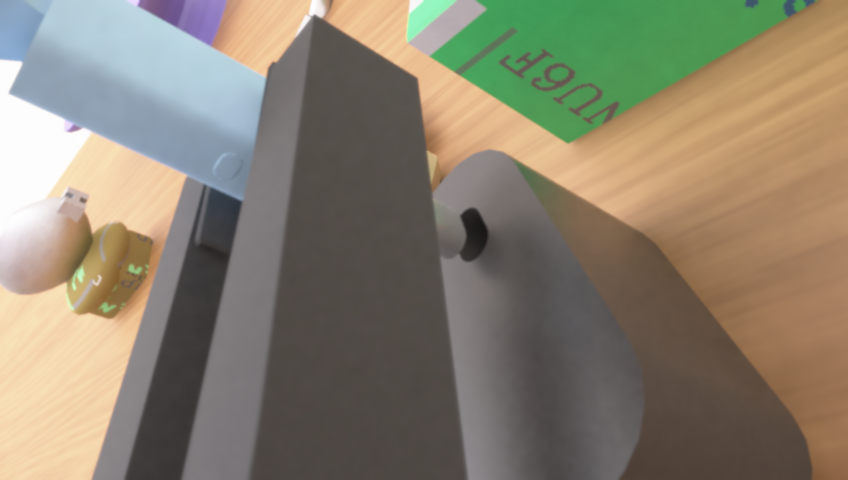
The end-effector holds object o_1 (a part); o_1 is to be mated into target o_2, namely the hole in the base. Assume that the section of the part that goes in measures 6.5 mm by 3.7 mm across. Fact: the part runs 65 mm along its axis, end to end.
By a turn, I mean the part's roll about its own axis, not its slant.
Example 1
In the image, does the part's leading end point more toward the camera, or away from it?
away

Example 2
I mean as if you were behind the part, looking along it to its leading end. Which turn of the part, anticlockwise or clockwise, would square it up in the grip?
clockwise

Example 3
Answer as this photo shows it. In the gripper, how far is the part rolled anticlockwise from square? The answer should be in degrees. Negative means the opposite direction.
14

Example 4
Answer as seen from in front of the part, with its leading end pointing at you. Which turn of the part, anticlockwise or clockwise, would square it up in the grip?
anticlockwise

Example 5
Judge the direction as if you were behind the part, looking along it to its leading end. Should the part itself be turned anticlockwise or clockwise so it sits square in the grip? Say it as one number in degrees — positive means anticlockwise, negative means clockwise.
-14
